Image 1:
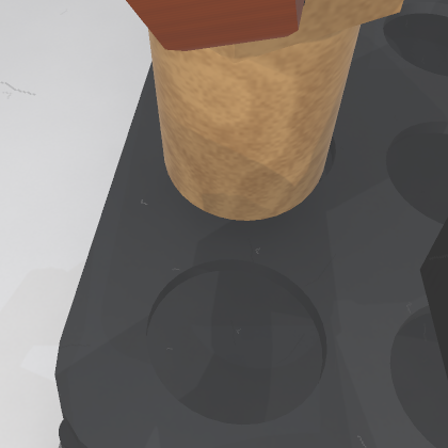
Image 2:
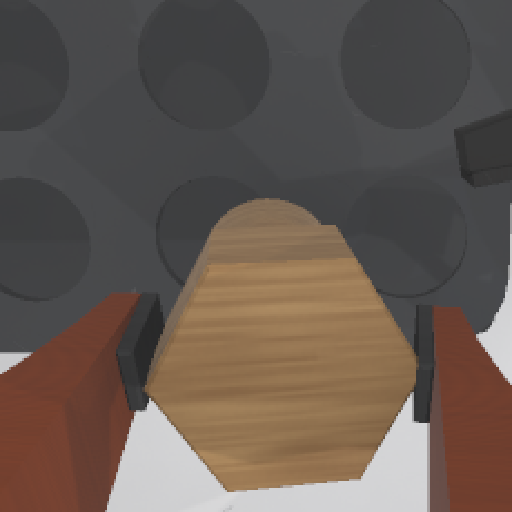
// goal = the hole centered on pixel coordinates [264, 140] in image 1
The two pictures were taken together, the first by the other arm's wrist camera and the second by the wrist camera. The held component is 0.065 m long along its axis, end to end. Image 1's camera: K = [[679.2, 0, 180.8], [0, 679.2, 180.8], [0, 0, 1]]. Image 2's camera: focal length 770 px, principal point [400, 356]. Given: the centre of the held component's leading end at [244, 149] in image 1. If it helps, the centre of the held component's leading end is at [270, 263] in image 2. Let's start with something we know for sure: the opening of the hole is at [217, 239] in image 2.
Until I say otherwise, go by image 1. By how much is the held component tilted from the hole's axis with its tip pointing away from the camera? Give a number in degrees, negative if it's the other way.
11

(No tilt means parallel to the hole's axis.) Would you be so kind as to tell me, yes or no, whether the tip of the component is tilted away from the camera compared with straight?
Yes

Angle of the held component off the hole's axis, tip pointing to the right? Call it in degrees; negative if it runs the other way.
3

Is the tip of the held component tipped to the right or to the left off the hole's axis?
right

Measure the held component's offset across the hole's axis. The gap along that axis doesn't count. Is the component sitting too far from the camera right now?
No

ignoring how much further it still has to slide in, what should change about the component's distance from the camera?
make it farther

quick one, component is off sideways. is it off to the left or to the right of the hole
to the left

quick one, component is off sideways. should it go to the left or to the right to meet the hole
to the right

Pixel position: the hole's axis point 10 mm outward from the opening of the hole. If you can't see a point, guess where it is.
[272, 101]

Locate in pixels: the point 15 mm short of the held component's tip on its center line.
[247, 92]

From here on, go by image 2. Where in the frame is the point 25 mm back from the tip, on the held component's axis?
[275, 296]

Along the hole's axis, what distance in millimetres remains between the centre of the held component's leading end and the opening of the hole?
10 mm

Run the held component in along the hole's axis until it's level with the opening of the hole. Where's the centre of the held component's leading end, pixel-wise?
[277, 255]

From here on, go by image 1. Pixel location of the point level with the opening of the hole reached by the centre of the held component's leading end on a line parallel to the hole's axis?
[237, 188]

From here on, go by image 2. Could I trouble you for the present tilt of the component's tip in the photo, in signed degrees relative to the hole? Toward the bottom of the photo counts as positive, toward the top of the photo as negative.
-4°

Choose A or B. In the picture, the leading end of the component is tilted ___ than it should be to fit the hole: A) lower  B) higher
B

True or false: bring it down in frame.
False
